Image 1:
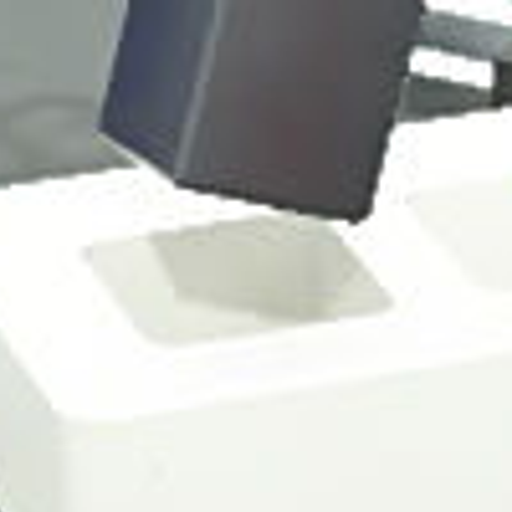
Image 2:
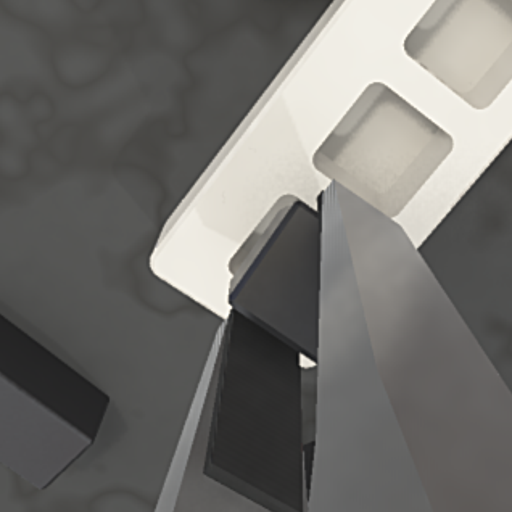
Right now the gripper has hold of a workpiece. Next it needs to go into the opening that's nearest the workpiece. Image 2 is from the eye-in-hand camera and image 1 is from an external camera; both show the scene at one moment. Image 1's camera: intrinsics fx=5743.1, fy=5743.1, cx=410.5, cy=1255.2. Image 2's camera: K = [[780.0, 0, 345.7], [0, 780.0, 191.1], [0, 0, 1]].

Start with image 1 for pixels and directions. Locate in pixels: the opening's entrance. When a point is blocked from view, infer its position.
(235, 276)
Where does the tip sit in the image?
(230, 184)
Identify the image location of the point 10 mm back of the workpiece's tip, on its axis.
(266, 46)
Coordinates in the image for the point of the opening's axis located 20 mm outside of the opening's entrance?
(230, 12)
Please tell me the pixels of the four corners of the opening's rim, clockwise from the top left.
(70, 243), (314, 204), (405, 310), (152, 352)
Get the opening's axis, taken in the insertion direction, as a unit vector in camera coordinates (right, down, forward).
[0.00, 0.82, 0.57]
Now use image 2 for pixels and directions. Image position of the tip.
(292, 271)
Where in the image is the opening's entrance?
(296, 258)
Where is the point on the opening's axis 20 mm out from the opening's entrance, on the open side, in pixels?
(297, 310)
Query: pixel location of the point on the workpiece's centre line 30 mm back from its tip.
(308, 282)
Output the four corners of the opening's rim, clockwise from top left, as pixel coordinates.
(285, 189), (369, 248), (306, 323), (222, 268)
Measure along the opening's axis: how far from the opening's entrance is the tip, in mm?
6.8 mm
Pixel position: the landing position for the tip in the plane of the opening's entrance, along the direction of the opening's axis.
(292, 255)
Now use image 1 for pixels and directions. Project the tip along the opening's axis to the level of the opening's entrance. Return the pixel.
(232, 271)
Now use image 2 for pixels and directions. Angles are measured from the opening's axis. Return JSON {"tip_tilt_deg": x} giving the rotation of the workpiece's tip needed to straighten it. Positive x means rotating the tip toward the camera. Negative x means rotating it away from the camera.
{"tip_tilt_deg": 21.7}
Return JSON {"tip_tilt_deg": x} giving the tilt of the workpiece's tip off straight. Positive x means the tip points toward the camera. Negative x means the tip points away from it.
{"tip_tilt_deg": -21.7}
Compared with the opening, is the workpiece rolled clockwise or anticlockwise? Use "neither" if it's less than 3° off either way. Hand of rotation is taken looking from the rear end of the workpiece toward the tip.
neither
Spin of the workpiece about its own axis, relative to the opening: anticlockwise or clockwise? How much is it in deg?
anticlockwise, 1.3°
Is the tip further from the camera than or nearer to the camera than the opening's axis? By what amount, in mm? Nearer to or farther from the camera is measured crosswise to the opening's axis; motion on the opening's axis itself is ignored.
nearer, 0.6 mm
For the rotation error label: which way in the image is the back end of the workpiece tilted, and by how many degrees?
Right, 4.3°
